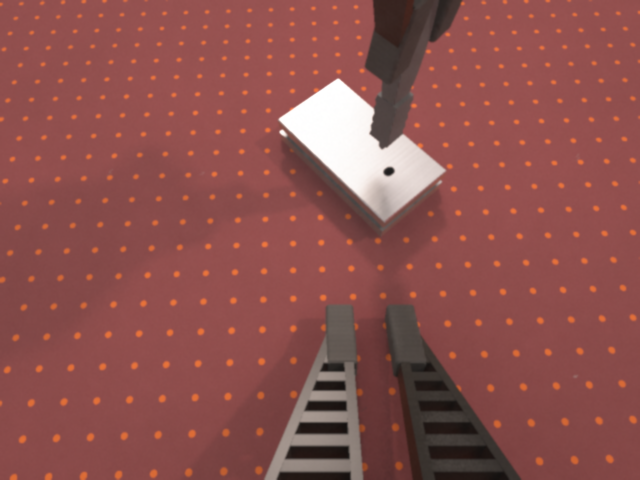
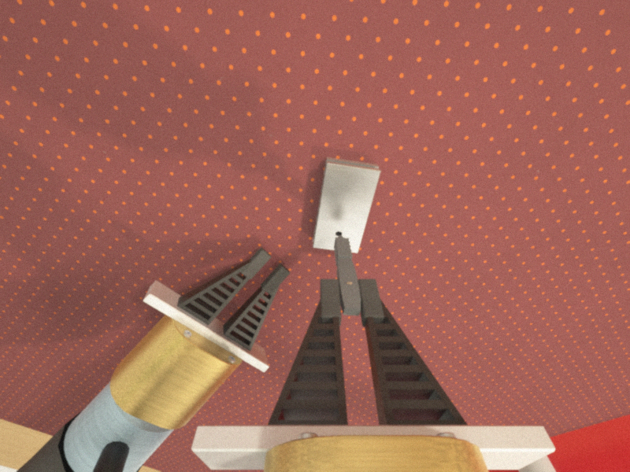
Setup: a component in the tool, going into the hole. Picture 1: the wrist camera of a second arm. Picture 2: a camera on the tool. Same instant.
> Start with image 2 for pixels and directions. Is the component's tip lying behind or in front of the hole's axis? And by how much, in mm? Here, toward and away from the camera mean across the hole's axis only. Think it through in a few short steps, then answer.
Image 2: tip at (340, 236), hole at (338, 233)
Image 1: tip at (382, 147), hole at (389, 171)
Let g be the gap along the axis, d the offset away from image 2's camera, and s the offset to the right in image 2
s ≈ 0.7 mm
In image 2 it looks 1.5 mm out along the axis: 0.53 g + 0.85 d = 1.5
In image 1 it looks 7.0 mm out along the axis: 0.56 g - 0.23 d + 0.79 s = 7.0
Solving: g = 9.7 mm, d = -4.3 mm
Answer: in front, 4.3 mm

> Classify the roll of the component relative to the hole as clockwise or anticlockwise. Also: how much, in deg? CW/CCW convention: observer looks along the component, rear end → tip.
anticlockwise, 4 degrees

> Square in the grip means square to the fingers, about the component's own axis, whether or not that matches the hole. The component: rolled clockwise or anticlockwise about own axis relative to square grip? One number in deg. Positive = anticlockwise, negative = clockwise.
-5

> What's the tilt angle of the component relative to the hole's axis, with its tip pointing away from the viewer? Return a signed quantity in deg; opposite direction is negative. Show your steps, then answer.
Tip at (340, 236)
50 mm back along its center line: (349, 297)
If it were straight, that would be at (348, 296)
The difference has a component of 1.6 px away from the viewer
At about 1.63 px/mm, that's 1.6 / 1.63 = 1.0 mm
Its rear end leans asin(1.0 / 50) = 1° that way, so its tip points toward the viewer
Answer: -1

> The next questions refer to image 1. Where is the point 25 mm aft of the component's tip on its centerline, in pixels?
(395, 92)

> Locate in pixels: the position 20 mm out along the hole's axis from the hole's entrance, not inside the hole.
(398, 135)

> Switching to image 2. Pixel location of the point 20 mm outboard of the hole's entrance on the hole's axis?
(341, 252)

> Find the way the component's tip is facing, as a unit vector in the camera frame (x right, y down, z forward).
[-0.01, -0.55, 0.84]

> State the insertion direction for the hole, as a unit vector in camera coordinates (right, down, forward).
[0.01, -0.53, 0.85]

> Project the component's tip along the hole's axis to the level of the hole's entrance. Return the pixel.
(339, 227)

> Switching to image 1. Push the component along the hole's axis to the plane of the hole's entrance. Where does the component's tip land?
(379, 164)

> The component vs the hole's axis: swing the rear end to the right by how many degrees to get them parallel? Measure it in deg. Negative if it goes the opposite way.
-1
